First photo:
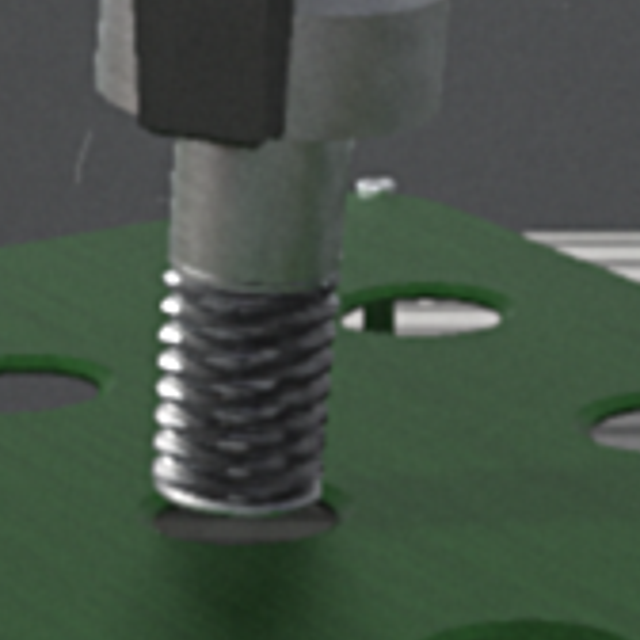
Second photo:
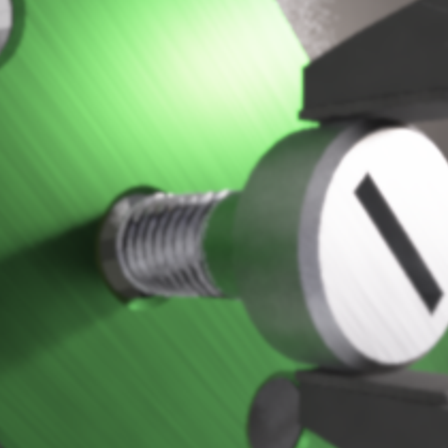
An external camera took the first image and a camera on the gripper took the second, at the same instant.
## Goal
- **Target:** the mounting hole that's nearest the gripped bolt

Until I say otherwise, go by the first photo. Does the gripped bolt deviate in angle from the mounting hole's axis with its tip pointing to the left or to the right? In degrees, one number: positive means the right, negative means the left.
-5.9
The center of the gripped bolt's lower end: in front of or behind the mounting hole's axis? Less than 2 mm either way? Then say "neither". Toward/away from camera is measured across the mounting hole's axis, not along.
neither
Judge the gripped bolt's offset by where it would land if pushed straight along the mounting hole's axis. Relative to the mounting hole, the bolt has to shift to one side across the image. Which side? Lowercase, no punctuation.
right
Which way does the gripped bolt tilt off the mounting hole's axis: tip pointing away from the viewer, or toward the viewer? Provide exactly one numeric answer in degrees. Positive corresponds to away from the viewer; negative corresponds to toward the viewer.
+2.0
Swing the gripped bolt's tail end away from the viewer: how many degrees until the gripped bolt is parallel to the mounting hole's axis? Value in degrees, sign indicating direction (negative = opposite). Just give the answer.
+2.0
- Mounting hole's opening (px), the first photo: [244, 508]
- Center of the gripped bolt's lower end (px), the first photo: [236, 490]
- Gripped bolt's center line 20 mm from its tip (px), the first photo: [249, 324]
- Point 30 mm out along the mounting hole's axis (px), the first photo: [236, 255]
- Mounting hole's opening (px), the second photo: [145, 247]
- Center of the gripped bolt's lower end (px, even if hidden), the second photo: [155, 244]
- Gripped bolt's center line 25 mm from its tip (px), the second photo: [235, 245]
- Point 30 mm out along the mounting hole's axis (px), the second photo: [255, 248]
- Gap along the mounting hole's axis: 0.0023 m
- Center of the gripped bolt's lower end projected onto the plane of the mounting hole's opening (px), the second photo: [148, 244]
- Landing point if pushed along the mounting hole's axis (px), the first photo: [237, 509]
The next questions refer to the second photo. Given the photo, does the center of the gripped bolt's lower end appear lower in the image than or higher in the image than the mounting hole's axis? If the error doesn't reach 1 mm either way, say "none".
none
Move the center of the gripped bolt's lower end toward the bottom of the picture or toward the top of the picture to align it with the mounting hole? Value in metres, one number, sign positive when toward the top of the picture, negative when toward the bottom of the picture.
-0.0006
